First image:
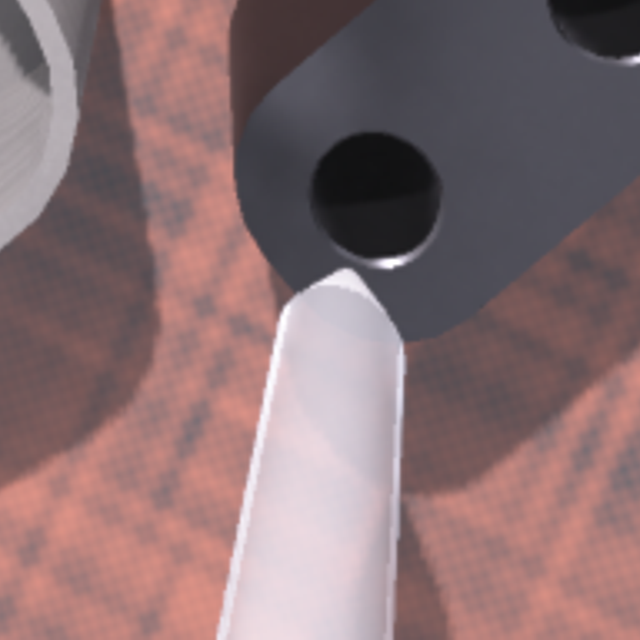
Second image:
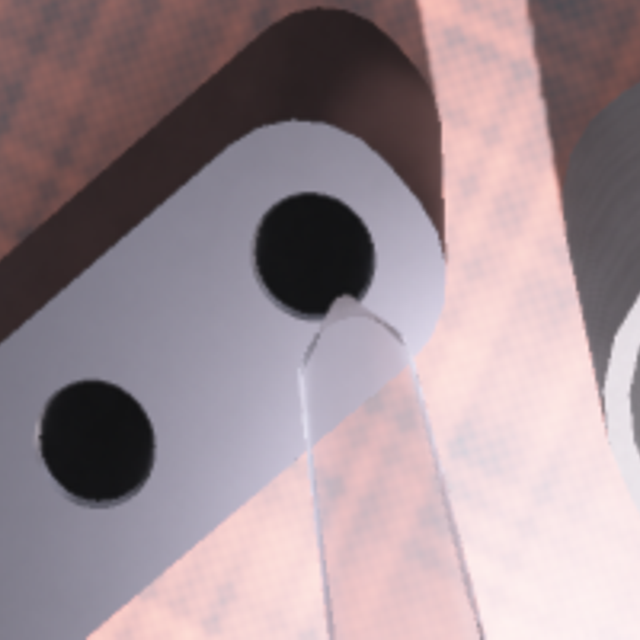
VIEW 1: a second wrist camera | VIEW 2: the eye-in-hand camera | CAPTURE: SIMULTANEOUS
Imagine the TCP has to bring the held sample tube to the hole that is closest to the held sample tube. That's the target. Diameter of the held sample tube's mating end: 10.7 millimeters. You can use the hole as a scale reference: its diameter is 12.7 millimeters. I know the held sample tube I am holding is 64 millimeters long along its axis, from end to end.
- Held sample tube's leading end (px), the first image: [347, 284]
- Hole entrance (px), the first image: [376, 198]
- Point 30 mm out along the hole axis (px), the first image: [429, 409]
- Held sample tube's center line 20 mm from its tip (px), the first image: [329, 435]
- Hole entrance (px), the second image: [312, 256]
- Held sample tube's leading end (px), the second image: [345, 310]
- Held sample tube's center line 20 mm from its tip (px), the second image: [374, 465]
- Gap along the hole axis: 11.6 mm
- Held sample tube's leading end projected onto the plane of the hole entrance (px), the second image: [351, 242]
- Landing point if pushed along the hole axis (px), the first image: [334, 214]
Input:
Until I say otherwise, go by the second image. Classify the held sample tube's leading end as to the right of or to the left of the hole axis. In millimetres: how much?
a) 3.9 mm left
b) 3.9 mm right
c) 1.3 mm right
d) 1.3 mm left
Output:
b
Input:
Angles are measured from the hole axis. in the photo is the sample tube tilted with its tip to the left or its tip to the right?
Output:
left
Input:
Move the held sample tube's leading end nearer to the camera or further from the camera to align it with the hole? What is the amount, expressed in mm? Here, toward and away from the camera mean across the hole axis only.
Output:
2.3 mm further
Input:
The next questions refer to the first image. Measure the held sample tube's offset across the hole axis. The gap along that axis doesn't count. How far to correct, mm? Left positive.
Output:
-4.5 mm
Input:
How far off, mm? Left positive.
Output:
4.5 mm
